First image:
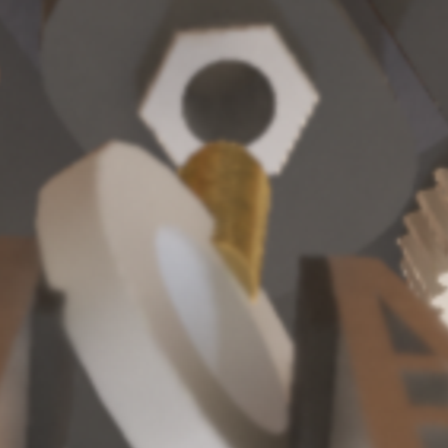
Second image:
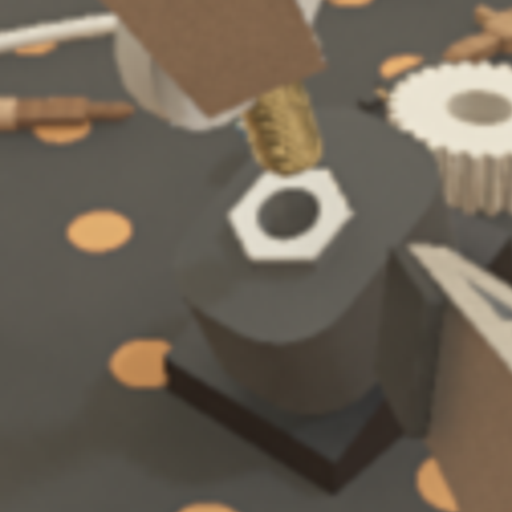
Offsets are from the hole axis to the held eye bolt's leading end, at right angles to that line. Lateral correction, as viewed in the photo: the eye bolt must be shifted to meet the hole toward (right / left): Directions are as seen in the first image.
Right
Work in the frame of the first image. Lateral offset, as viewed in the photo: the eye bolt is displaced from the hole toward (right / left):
Left
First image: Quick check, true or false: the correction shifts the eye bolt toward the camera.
True
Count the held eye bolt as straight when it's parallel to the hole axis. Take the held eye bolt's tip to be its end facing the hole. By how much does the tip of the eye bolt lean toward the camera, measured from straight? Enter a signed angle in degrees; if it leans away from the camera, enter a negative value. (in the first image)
-2°
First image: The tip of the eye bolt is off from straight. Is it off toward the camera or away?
away
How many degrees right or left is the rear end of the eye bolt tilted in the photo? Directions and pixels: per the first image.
8° left.
